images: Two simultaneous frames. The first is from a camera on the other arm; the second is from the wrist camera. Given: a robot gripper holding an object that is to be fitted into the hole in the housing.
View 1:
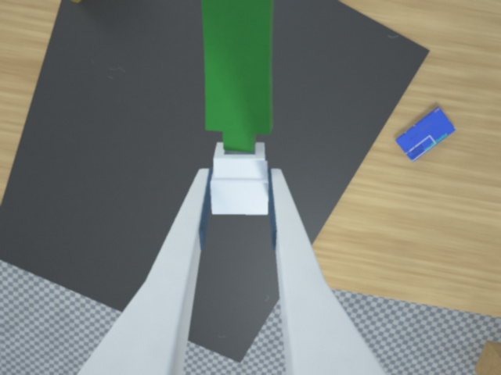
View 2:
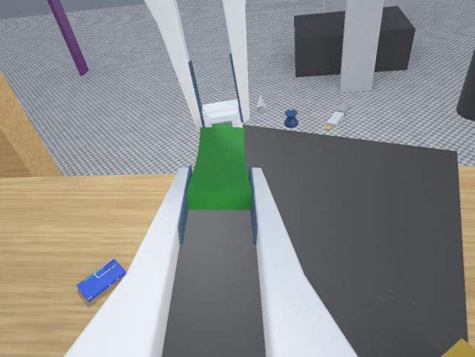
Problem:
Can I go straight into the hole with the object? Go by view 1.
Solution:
Not yet. Roll the object 10 deg counterclockwise, as seen from its back end. Then guide it straight in.

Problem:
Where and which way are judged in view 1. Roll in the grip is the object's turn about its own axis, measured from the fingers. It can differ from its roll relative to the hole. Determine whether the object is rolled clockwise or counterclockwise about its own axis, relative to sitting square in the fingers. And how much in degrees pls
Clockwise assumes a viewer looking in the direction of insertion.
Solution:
0 deg

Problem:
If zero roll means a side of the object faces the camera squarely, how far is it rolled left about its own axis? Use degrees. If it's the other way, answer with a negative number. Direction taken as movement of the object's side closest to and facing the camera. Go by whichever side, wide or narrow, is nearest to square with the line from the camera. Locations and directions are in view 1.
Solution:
13
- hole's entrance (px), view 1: [239, 150]
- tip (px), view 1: [239, 147]
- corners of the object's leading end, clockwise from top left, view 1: [228, 142], [255, 144], [251, 152], [224, 150]
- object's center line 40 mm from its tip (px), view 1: [238, 38]
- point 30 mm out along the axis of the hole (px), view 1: [239, 72]
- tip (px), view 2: [222, 129]
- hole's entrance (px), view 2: [222, 128]
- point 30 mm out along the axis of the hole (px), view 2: [221, 149]
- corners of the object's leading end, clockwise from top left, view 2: [213, 123], [231, 123], [231, 135], [213, 135]
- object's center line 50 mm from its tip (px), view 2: [220, 167]
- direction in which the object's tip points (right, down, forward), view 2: [-0.02, -0.47, 0.89]
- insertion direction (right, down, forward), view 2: [-0.02, -0.46, 0.89]
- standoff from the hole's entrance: 0.11 cm
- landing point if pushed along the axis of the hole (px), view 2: [222, 128]
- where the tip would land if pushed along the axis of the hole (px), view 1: [239, 150]

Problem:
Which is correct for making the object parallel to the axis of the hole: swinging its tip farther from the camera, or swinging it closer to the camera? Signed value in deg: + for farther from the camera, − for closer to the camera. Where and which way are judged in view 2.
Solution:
0
